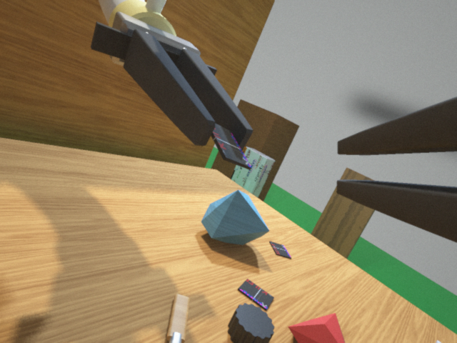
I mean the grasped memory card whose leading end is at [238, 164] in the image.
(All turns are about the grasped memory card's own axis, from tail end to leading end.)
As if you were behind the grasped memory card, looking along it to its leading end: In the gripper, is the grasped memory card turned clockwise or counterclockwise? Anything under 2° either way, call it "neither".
Counterclockwise
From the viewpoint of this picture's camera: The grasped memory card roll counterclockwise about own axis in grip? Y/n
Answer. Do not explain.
No
